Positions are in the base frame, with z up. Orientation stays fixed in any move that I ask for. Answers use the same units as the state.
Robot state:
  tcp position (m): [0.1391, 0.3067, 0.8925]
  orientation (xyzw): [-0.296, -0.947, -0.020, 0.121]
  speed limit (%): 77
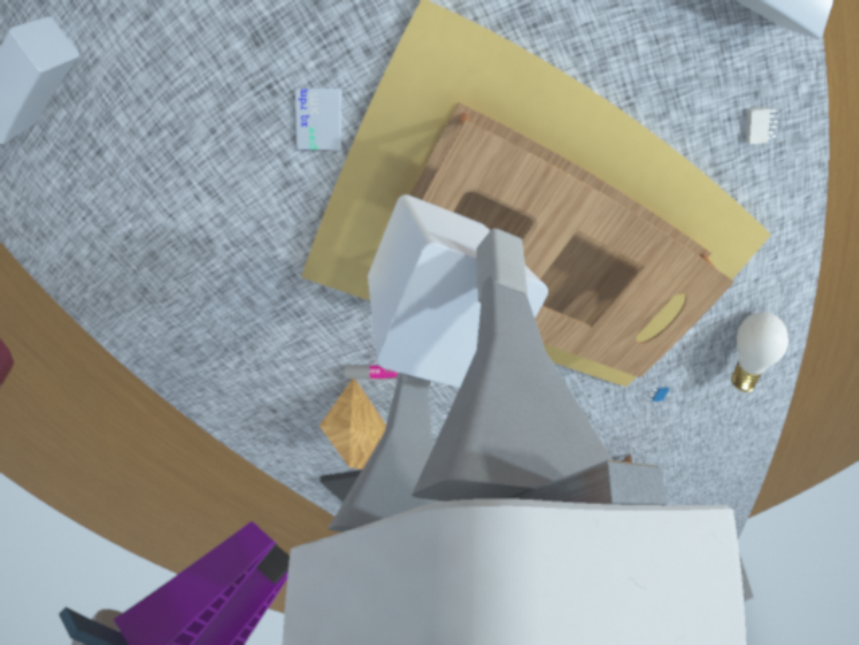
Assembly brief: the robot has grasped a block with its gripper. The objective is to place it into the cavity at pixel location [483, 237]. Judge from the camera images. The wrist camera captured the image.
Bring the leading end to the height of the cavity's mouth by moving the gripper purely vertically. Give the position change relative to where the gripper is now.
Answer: [0.0000, 0.0000, -0.0453]

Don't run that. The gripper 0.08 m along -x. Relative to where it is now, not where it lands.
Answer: [-0.0800, 0.0000, 0.0000]
